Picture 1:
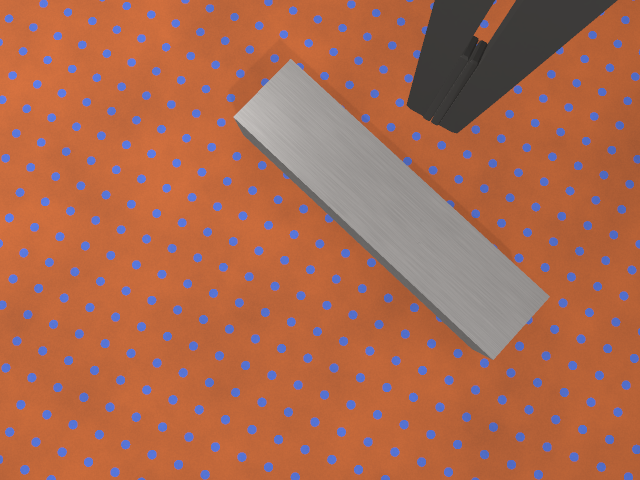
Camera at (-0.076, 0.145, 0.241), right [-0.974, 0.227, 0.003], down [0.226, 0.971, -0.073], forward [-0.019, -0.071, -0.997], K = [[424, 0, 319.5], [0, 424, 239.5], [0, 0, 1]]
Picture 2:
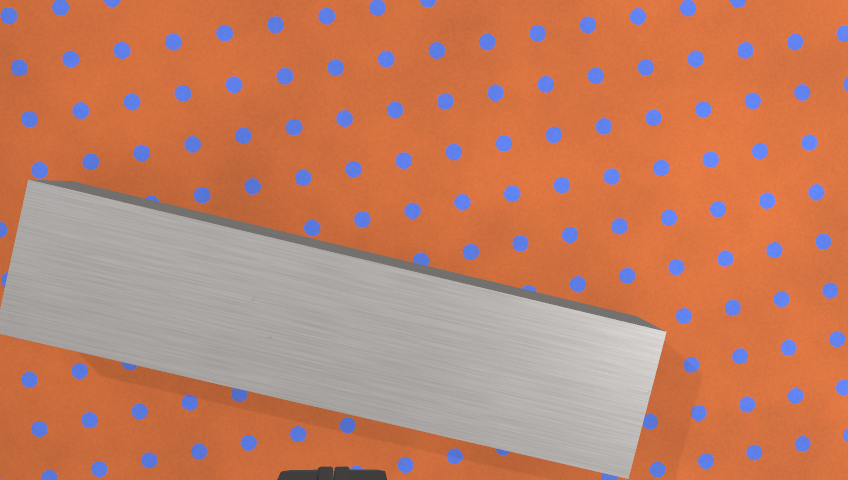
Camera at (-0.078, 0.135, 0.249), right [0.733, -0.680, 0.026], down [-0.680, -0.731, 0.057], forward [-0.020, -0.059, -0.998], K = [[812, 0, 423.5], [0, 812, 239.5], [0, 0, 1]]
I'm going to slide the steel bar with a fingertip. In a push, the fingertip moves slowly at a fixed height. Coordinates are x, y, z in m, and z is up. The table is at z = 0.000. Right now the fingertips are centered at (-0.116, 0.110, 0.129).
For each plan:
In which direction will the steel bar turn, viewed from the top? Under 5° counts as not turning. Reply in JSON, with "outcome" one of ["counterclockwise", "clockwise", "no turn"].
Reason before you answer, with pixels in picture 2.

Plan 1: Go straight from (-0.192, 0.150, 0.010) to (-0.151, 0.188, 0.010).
Center of mass: (338, 323)
Path: (87, 417) to (99, 231)
Looking along the push, its line passes 0.072 m left of the center of mass.
Pushing on the left turns it clockwise.
Answer: {"outcome": "clockwise"}
